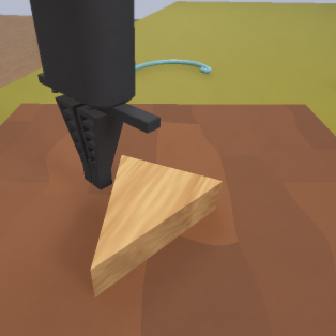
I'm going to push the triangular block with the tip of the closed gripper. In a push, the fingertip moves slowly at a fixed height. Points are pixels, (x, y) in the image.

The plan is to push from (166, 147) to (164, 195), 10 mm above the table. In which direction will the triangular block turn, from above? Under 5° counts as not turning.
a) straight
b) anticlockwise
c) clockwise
c
